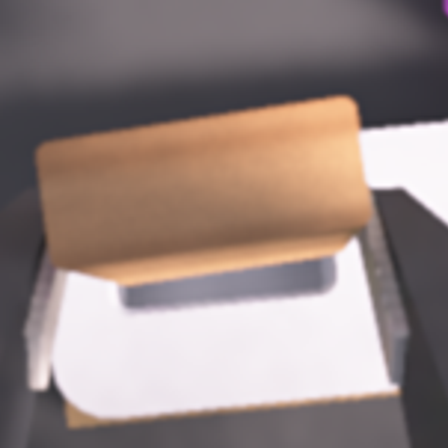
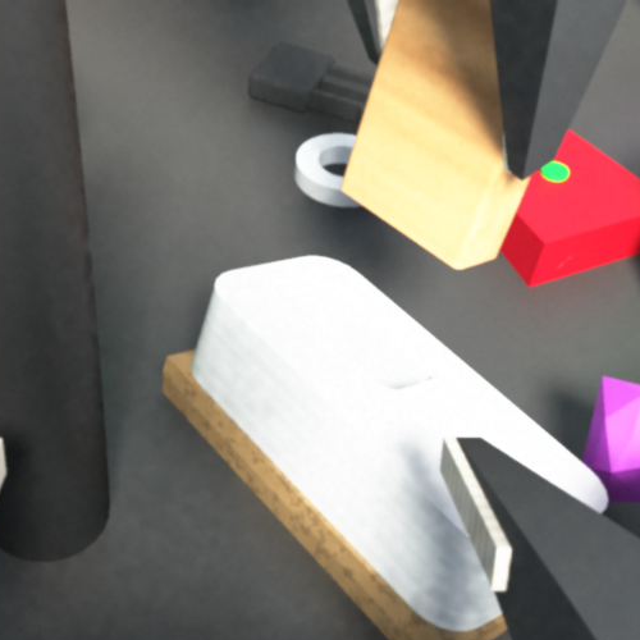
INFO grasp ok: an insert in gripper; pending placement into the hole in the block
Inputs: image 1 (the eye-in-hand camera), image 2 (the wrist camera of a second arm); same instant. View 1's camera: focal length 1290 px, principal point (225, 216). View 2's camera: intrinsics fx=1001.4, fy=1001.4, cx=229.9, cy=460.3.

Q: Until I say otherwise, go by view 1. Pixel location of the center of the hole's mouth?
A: (220, 252)
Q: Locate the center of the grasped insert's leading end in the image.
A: (224, 222)
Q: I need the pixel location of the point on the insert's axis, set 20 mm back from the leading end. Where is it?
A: (216, 208)
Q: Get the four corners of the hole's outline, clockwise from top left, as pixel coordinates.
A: (108, 217), (323, 195), (333, 288), (117, 310)
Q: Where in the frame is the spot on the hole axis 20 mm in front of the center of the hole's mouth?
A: (218, 237)
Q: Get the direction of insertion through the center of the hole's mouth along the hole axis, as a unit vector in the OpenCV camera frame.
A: [0.01, 0.12, 0.99]
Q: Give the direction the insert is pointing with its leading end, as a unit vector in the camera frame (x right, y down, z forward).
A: [0.04, 0.08, 1.00]
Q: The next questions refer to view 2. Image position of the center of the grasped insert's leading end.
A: (416, 221)
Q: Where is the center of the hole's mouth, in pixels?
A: (360, 332)
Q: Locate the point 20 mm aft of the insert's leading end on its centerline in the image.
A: (455, 117)
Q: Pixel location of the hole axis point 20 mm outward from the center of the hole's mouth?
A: (397, 246)
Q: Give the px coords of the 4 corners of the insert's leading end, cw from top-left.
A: (337, 187), (380, 178), (498, 256), (457, 270)
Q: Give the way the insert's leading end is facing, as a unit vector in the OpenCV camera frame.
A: [-0.21, 0.73, 0.65]
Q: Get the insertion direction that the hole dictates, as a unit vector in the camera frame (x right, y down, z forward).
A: [-0.26, 0.72, 0.64]
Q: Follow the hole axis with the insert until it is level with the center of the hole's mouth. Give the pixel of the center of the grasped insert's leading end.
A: (367, 334)
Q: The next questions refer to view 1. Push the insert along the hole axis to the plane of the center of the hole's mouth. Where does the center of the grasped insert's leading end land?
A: (226, 243)
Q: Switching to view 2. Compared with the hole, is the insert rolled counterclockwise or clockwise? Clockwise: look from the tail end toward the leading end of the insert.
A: counterclockwise
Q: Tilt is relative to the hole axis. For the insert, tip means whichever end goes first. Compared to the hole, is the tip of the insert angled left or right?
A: Right.
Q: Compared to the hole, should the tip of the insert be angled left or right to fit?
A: Left.
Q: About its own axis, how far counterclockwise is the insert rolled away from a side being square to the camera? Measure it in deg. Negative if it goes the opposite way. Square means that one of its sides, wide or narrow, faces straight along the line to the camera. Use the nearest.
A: -32
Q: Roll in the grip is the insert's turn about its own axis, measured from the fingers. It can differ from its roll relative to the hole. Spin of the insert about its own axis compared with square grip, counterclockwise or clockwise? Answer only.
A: counterclockwise
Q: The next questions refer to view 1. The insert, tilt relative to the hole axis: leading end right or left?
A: right
